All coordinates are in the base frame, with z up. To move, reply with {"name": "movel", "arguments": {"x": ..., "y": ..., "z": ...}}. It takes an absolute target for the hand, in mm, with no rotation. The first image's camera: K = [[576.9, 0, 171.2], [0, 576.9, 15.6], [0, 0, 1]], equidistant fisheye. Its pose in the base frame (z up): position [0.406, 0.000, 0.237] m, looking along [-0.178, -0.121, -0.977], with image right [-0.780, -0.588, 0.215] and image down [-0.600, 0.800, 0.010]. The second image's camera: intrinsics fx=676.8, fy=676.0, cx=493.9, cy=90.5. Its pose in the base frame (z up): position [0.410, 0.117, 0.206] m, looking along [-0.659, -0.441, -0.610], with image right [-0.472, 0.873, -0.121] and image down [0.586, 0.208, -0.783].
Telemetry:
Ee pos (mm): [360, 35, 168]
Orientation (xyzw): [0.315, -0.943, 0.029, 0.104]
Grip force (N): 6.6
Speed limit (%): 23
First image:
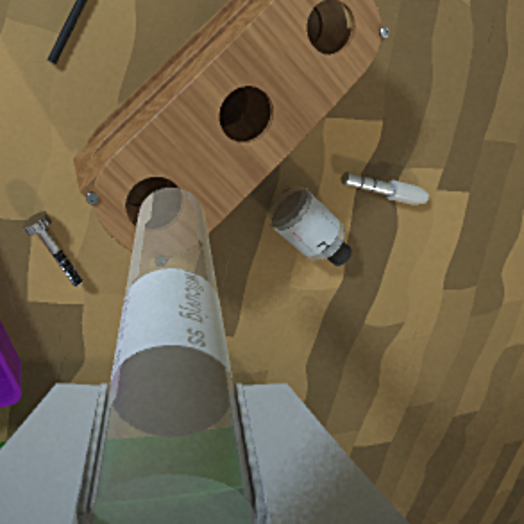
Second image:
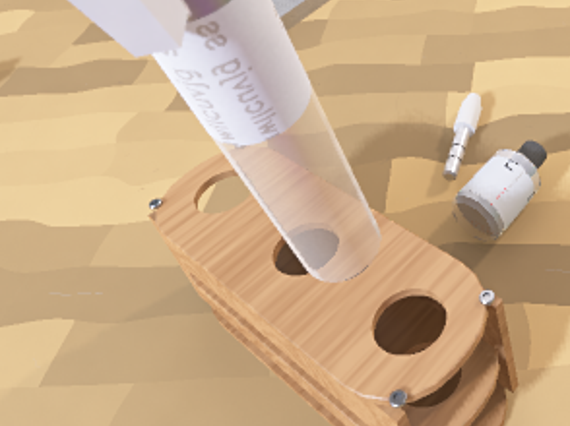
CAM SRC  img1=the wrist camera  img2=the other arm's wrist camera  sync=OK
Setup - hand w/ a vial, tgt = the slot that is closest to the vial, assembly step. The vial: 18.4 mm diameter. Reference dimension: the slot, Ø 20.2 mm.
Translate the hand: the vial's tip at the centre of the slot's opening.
{"name": "movel", "arguments": {"x": 353, "y": 41, "z": 132}}
